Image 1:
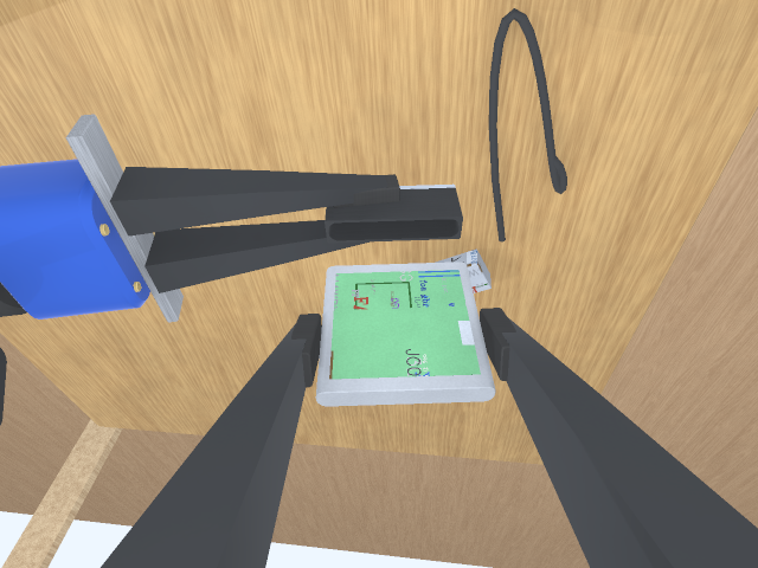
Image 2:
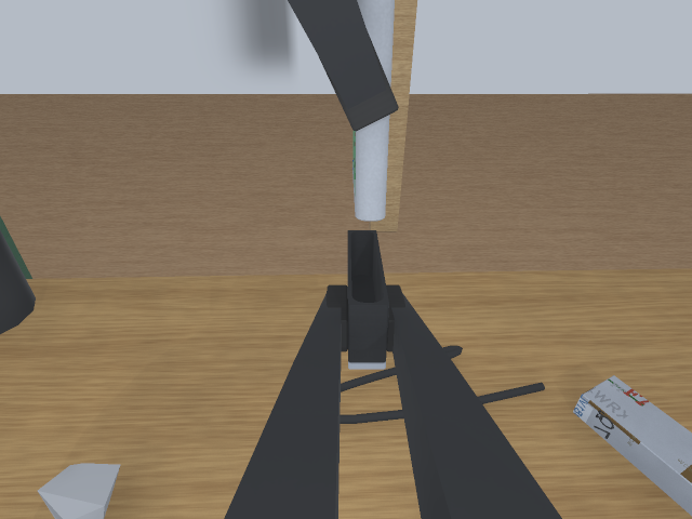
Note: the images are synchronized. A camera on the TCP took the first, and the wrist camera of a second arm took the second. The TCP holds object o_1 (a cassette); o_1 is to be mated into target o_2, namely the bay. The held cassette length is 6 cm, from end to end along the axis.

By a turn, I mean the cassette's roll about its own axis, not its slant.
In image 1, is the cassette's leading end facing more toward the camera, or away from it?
away
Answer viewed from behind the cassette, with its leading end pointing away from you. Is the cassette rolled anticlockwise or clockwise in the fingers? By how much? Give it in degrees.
0.0°
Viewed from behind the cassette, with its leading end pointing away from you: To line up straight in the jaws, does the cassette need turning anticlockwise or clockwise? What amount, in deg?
0.0°
